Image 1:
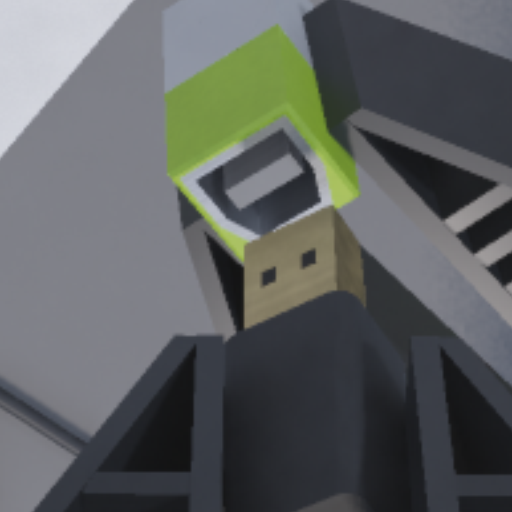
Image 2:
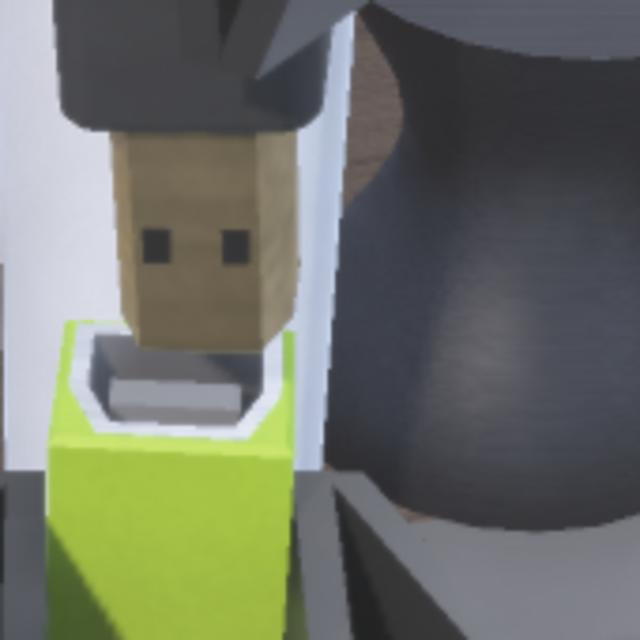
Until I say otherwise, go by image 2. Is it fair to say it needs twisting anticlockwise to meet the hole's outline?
Yes

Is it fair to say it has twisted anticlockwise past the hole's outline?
No

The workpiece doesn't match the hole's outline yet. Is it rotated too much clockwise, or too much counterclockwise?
It's rotated too much clockwise.

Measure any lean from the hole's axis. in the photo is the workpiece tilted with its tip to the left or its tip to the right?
right

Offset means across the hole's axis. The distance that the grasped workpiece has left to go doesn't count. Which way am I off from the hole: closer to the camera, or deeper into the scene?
Closer to the camera.

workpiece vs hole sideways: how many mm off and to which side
1.4 mm, right
